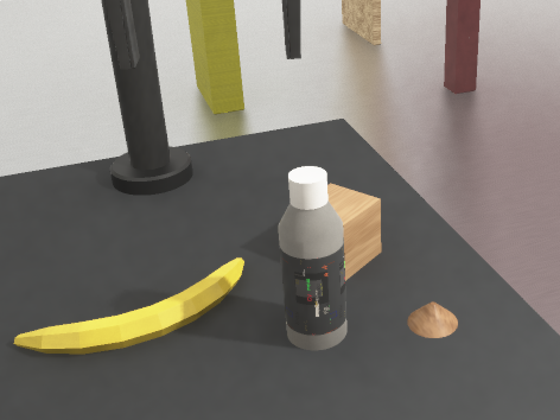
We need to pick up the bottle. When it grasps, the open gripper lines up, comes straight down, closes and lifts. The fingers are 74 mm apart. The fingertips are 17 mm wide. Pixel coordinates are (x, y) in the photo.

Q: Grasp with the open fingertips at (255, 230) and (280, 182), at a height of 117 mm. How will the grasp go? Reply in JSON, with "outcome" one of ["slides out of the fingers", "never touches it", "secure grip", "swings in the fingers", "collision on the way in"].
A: {"outcome": "never touches it"}
